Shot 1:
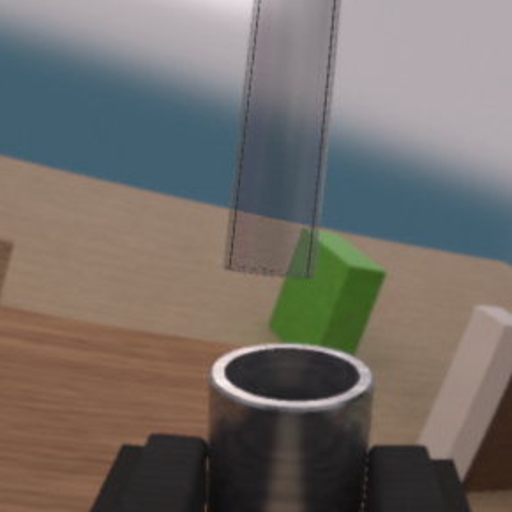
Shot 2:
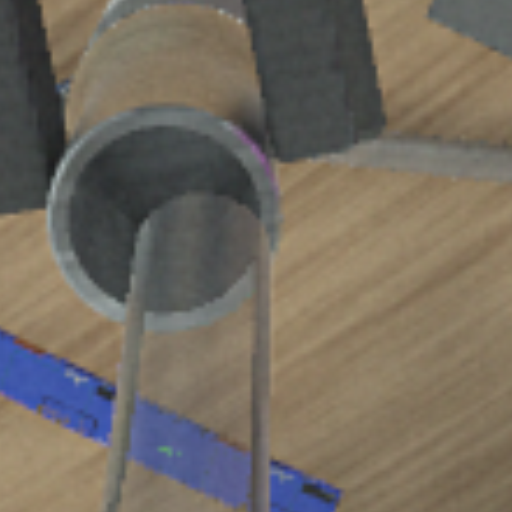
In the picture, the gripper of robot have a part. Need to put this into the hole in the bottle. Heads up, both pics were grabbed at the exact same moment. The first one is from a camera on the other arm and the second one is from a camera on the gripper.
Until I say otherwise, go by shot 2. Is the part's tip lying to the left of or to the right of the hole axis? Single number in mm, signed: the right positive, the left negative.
3.1
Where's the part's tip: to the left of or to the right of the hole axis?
Right
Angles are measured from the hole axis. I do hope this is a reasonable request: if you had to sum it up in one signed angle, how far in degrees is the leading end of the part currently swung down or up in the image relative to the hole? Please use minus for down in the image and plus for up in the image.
+14°
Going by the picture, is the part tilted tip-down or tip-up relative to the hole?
tip-up
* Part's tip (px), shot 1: (268, 272)
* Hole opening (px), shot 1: (291, 372)
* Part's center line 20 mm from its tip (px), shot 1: (287, 92)
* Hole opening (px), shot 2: (164, 220)
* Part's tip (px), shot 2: (203, 254)
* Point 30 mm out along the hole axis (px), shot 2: (151, 316)
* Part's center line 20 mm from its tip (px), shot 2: (193, 391)
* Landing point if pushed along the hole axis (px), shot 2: (204, 220)
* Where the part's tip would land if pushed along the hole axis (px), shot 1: (264, 369)
